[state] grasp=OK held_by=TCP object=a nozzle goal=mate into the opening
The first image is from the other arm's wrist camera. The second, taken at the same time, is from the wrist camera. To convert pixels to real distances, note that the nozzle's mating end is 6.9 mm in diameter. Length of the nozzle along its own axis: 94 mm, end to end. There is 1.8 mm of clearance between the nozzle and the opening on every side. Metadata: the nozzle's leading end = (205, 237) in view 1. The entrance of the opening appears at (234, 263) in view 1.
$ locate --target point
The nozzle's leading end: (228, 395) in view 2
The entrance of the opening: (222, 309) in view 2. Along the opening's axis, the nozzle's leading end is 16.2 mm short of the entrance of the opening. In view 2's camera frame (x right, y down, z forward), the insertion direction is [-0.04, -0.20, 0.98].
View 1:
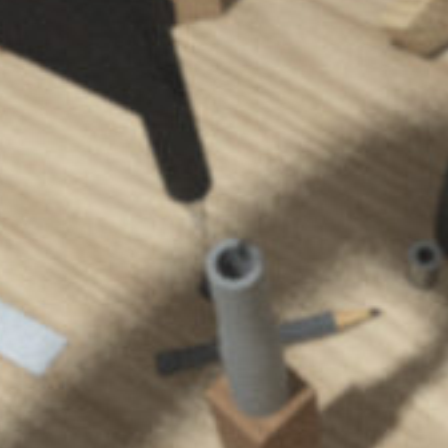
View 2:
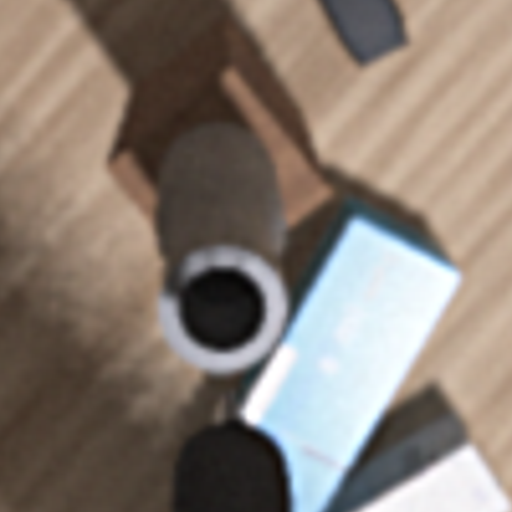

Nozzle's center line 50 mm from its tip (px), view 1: (169, 122)
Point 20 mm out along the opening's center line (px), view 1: (226, 224)
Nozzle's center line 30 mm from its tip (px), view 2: (232, 492)
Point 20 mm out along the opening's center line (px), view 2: (223, 352)
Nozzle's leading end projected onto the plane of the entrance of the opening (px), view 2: (227, 357)
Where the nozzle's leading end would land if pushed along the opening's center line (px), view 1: (212, 267)
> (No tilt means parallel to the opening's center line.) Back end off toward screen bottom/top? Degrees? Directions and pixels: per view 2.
Toward screen bottom, 2°
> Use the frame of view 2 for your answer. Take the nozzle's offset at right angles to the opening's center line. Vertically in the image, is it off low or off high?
Low
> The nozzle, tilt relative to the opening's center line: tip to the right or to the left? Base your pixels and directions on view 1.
Right
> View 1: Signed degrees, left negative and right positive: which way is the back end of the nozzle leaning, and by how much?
-2°
